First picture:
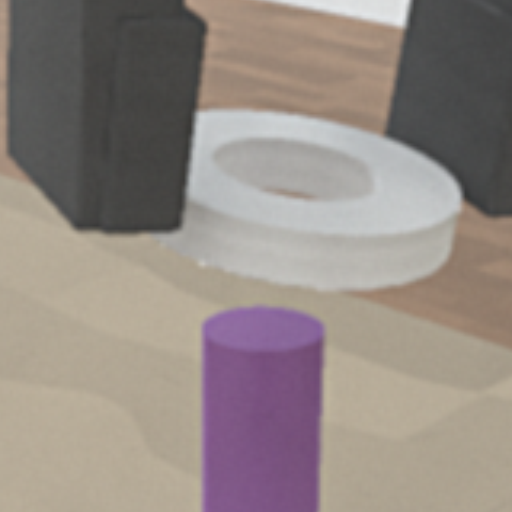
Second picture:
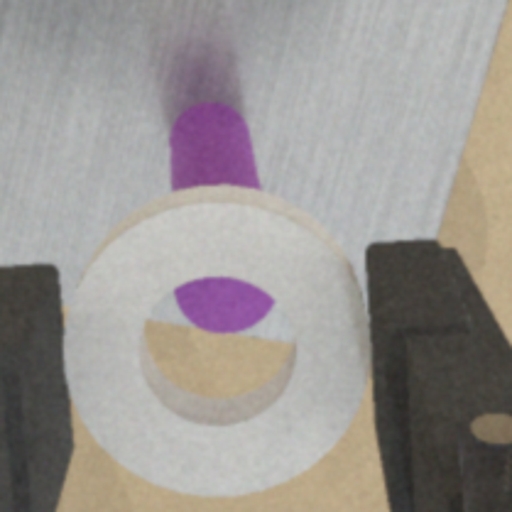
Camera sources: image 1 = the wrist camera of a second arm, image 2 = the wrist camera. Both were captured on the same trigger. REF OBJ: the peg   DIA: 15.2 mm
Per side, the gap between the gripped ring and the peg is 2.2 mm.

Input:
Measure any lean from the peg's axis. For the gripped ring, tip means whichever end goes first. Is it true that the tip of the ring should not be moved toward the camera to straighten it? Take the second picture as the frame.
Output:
No
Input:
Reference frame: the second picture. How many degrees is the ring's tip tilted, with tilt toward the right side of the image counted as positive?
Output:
4.8°
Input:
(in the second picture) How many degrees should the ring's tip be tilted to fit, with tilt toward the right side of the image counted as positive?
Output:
-4.8°
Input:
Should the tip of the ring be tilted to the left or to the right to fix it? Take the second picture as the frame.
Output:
The tip should be tilted to the left.
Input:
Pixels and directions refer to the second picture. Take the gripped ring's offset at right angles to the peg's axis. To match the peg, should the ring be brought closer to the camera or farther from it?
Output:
Farther
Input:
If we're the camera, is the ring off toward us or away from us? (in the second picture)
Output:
toward us
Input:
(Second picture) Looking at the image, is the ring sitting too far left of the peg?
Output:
Yes
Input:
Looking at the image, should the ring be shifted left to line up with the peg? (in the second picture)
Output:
No
